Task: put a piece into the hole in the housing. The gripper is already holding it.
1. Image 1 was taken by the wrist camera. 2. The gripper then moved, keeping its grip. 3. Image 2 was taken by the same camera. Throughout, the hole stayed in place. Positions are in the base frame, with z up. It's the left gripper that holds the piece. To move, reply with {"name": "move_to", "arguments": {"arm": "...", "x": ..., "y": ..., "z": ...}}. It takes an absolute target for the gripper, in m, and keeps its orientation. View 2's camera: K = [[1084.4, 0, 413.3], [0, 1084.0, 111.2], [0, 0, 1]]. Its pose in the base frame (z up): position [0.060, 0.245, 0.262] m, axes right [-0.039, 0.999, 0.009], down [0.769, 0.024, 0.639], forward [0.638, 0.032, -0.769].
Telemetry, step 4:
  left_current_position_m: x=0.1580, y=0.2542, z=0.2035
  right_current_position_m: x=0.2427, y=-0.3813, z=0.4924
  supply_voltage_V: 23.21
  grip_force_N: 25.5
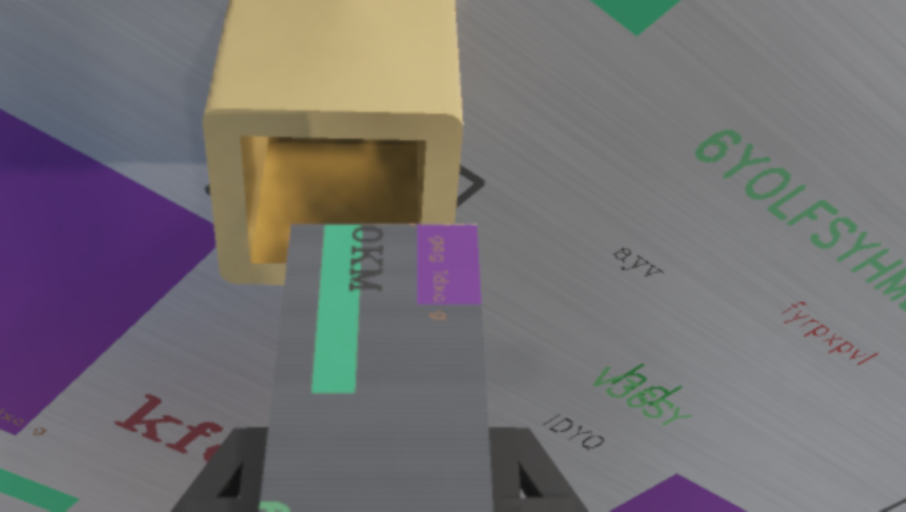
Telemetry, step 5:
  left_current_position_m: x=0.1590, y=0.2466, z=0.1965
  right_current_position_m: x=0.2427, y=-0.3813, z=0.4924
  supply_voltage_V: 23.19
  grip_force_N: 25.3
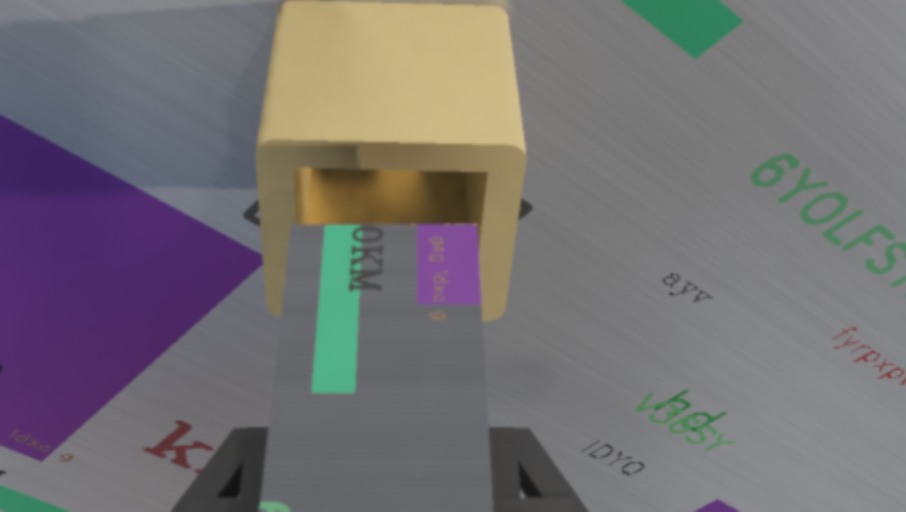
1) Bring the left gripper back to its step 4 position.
{"name": "move_to", "arguments": {"arm": "left", "x": 0.1580, "y": 0.2542, "z": 0.2035}}
